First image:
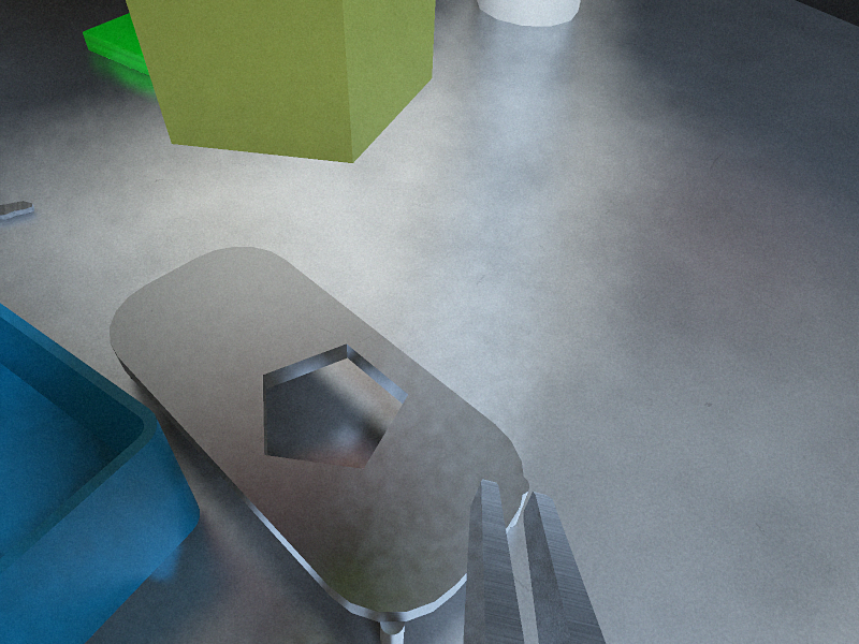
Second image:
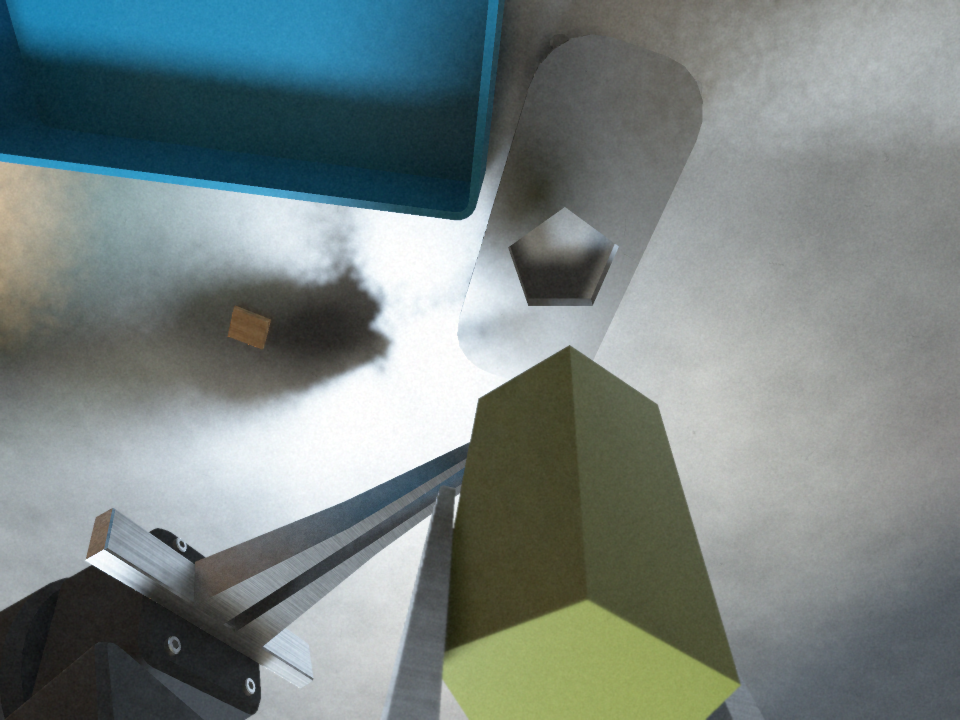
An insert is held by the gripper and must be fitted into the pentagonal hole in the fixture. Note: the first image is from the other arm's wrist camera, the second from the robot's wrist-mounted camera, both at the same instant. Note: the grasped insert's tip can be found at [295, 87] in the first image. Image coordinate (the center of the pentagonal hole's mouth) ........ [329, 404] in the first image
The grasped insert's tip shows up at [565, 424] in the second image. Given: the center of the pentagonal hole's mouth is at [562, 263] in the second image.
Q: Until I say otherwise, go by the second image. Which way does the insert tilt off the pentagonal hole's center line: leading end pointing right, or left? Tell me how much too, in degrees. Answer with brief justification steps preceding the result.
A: Leading end at [565, 424]
50 mm back along its center line: [574, 648]
If it were straight, that would be at [588, 650]
The difference has a component of 13.2 px left
At about 7.43 px/mm, that's 13.2 / 7.43 = 1.8 mm
Its rear end leans asin(1.8 / 50) = 2° that way, so its leading end points right
Answer: 2 deg right
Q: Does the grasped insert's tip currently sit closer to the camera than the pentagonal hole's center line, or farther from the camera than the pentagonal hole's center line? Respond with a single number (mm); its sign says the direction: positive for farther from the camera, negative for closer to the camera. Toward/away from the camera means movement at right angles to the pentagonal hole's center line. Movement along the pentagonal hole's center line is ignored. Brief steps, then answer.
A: The second image: leading end at [565, 424], pentagonal hole at [562, 263]
The first image: leading end at [295, 87], pentagonal hole at [329, 404]
Let g be the gap along the axis, d the offset away from the second image's camera, and s the offset to the right in the second image
s ≈ -4.8 mm
In the second image it looks 33.5 mm out along the axis: 0.36 g + 0.93 d + 0.03 s = 33.5
In the first image it looks 44.2 mm out along the axis: 0.56 g - 0.38 d + 0.74 s = 44.2
Solving: g = 87.0 mm, d = 2.5 mm
Answer: +2.5
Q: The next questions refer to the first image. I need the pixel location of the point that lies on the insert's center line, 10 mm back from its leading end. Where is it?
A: [285, 15]
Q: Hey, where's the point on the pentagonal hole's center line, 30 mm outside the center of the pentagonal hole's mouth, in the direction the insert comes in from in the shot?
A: [320, 324]
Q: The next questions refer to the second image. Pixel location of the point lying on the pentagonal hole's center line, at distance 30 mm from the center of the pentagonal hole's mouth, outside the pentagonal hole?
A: [568, 300]
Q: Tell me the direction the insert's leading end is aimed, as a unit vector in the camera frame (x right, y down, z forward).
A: [0.11, -0.51, 0.85]
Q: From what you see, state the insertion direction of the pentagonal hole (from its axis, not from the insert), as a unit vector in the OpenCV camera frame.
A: [0.07, -0.51, 0.86]
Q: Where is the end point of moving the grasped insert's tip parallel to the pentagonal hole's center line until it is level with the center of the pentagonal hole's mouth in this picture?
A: [549, 272]
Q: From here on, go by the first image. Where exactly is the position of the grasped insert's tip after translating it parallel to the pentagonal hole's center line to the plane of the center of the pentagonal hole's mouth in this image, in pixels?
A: [331, 423]
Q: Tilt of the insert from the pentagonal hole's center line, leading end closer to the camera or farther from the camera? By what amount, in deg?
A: 2 deg farther
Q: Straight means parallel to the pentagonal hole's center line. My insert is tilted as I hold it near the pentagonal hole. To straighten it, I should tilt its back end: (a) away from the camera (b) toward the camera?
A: a
